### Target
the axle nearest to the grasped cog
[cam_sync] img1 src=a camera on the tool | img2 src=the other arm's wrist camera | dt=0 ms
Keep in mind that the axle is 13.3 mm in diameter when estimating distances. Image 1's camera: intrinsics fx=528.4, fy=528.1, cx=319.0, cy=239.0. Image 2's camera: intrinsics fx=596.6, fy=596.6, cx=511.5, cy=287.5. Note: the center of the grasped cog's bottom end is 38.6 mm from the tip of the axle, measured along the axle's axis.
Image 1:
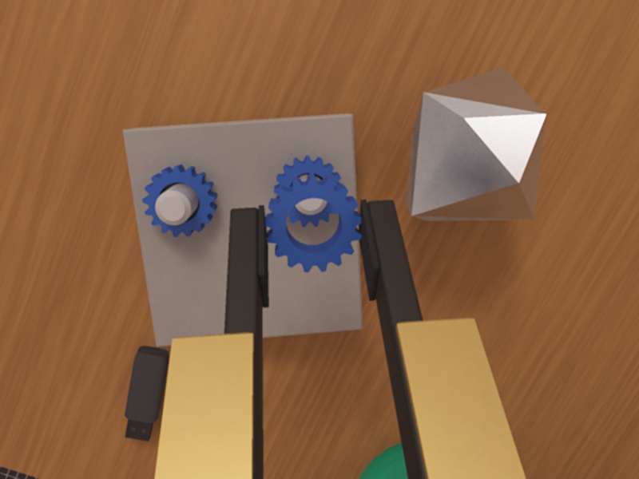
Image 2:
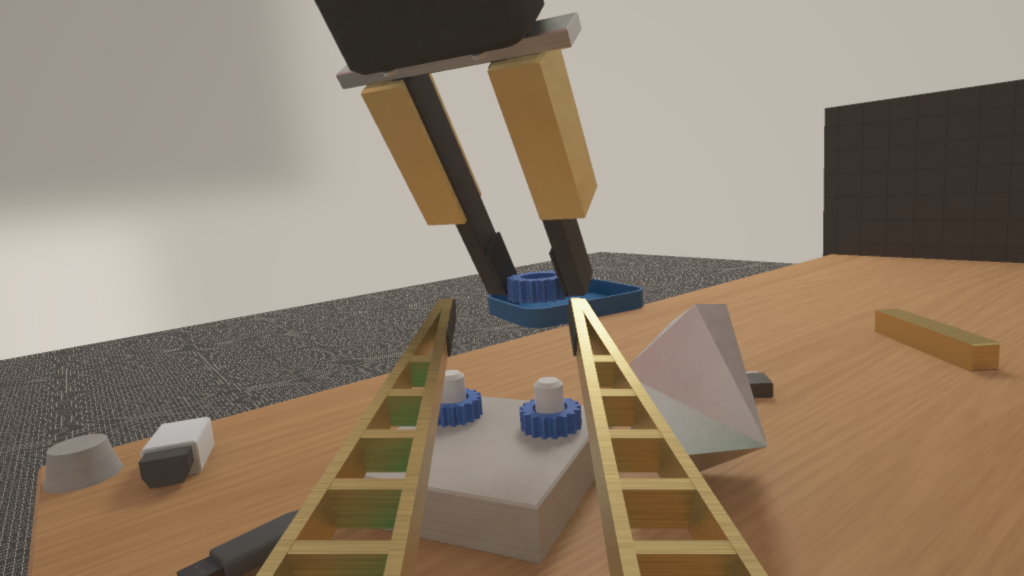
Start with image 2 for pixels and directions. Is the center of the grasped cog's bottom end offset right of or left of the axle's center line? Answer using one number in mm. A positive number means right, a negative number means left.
-0.9
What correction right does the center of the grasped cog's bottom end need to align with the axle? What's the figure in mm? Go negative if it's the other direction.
0.9
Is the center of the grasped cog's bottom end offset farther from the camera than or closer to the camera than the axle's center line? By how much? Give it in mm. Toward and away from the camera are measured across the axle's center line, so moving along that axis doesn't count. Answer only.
farther, 0.8 mm
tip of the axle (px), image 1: (310, 198)
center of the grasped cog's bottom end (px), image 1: (312, 219)
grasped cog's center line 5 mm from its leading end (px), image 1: (313, 222)
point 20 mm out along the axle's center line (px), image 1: (313, 208)
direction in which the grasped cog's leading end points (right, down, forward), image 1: [-0.06, -0.24, 0.97]
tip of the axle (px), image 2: (548, 380)
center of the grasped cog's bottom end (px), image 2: (540, 297)
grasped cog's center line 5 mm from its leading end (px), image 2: (539, 286)
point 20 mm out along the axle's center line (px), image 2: (545, 337)
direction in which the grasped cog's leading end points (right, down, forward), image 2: [0.08, 0.98, 0.17]
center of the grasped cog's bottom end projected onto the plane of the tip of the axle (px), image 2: (545, 379)
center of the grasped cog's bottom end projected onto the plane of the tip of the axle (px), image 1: (307, 197)
